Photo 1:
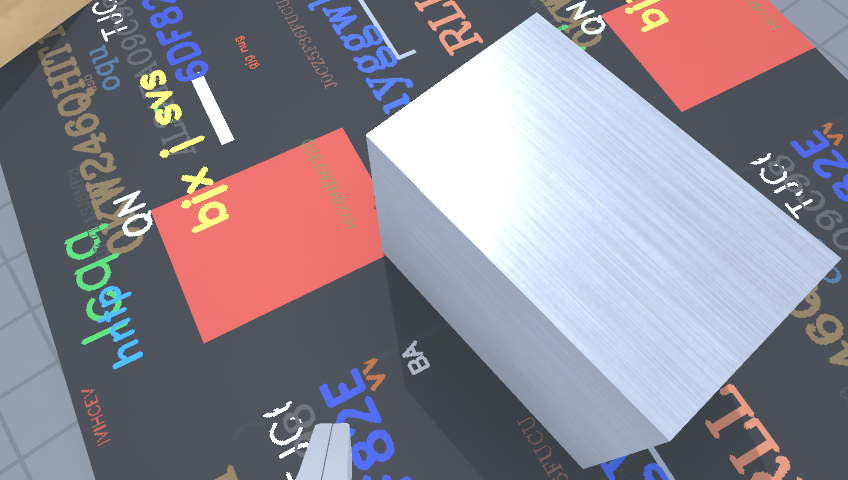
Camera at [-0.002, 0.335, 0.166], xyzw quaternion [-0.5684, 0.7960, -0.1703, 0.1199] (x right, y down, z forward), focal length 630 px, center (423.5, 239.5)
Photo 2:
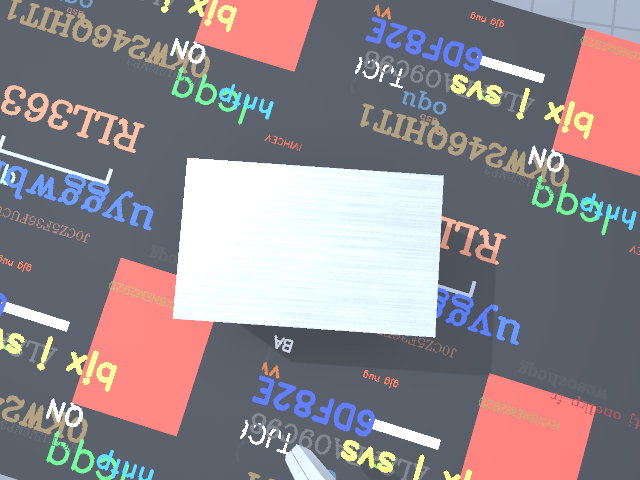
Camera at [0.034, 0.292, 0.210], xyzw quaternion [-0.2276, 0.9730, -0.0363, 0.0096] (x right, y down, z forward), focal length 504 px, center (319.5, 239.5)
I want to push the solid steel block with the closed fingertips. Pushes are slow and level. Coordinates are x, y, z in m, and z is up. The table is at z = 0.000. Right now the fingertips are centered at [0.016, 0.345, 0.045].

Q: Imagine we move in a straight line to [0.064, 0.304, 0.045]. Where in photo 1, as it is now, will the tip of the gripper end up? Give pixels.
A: [455, 162]

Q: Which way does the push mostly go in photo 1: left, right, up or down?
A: up

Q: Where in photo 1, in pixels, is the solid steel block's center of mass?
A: [561, 254]

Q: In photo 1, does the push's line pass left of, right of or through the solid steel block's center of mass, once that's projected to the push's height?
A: Left of it

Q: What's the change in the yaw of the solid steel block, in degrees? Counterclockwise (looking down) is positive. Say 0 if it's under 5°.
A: -21
